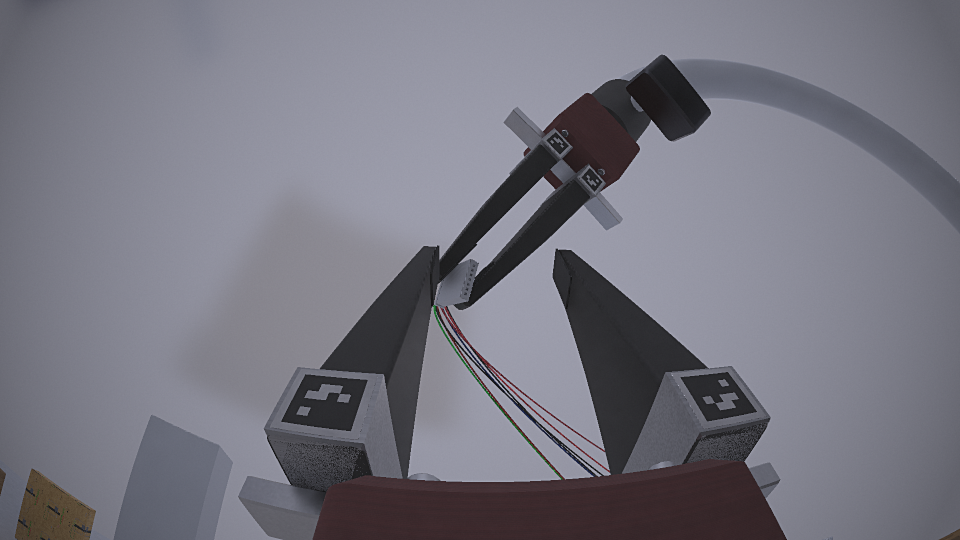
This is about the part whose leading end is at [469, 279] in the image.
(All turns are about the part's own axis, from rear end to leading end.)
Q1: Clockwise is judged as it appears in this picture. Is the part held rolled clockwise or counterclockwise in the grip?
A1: counterclockwise

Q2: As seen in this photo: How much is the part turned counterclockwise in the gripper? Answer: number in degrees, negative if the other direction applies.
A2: 26
